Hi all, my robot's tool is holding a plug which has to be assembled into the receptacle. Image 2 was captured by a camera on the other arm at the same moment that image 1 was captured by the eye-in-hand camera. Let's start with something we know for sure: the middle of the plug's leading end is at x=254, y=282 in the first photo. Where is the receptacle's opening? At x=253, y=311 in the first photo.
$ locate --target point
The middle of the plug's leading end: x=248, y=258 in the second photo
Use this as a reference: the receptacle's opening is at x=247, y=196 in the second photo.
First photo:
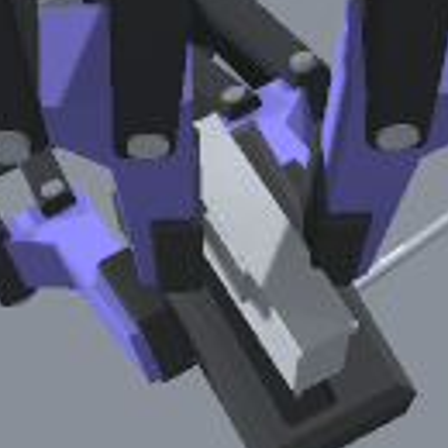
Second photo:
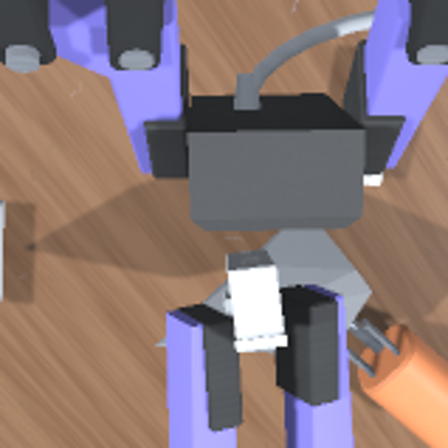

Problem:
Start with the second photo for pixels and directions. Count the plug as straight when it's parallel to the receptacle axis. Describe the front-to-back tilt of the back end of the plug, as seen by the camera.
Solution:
Leaning toward the camera

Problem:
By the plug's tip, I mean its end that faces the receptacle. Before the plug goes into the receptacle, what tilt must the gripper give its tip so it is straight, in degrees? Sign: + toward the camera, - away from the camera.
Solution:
+10°

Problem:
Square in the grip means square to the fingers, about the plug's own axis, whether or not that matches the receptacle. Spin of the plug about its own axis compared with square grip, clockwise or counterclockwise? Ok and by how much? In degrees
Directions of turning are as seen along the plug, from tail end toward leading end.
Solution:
26° counterclockwise

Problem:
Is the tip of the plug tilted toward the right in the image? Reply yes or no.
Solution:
no

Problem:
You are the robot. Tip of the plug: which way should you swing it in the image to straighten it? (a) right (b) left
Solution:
a

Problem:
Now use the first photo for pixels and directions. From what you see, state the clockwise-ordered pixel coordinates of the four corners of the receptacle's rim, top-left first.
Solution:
x=169, y=222, x=218, y=196, x=339, y=401, x=289, y=429

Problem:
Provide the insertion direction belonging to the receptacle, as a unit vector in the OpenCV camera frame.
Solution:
[0.00, 0.16, 0.99]

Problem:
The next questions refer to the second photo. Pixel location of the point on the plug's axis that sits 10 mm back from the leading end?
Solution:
x=255, y=310

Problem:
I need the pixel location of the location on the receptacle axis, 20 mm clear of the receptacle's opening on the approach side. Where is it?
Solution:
x=248, y=298

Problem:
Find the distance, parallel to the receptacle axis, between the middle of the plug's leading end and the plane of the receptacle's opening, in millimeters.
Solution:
11.9 mm

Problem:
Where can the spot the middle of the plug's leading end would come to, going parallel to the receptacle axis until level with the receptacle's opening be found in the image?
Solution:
x=248, y=196

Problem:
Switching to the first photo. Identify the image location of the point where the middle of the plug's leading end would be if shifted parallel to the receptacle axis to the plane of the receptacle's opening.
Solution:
x=252, y=309
